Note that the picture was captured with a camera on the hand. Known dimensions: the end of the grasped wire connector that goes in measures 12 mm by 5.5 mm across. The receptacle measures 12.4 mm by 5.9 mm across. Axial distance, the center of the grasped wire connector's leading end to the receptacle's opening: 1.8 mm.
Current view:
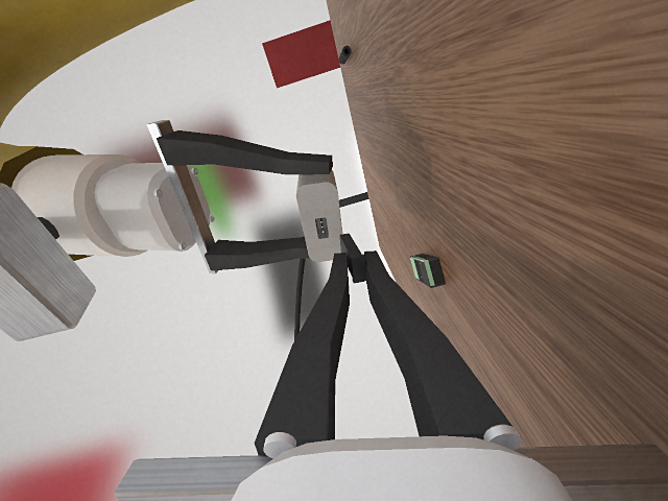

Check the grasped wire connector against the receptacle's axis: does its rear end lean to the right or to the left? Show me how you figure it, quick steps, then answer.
Tip at (345, 243)
20 mm back along its center line: (354, 261)
If it were straight, that would be at (349, 266)
The difference has a component of 5.7 px to the right
At about 2.1 px/mm, that's 5.7 / 2.1 = 2.7 mm
Its rear end leans asin(2.7 / 20) = 8° that way, so its tip points to the left
=> Right
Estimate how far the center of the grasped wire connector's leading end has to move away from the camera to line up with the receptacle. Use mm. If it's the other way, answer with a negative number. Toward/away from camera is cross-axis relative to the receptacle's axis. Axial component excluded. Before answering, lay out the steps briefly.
Tip at (345, 243), receptacle at (322, 228)
Gap along the axis ≈ 1.8 mm
Pushed straight in, it lands at (344, 241)
Its miss has a component of 16.2 px further from the camera
Scale that way ≈ 1.6 px/mm
Offset = 16.2 / 1.6 = 10.1 mm
=> -10.1
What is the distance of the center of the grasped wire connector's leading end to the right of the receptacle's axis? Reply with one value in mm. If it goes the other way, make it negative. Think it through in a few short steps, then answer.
Tip at (345, 243), receptacle at (322, 228)
Gap along the axis ≈ 1.8 mm
Pushed straight in, it lands at (344, 241)
Its miss has a component of 20.8 px to the right
Scale that way ≈ 1.86 px/mm
Offset = 20.8 / 1.86 = 11.2 mm
=> 11.2
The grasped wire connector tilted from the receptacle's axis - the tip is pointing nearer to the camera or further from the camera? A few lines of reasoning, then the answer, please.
Tip at (345, 243)
20 mm back along its center line: (354, 261)
If it were straight, that would be at (349, 266)
The difference has a component of 3.0 px nearer to the camera
At about 1.66 px/mm, that's 3.0 / 1.66 = 1.8 mm
Its rear end leans asin(1.8 / 20) = 5° that way, so its tip points further from the camera
=> Further
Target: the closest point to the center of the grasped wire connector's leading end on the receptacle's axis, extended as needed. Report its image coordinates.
(322, 230)
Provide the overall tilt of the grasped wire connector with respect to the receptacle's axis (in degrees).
9 deg
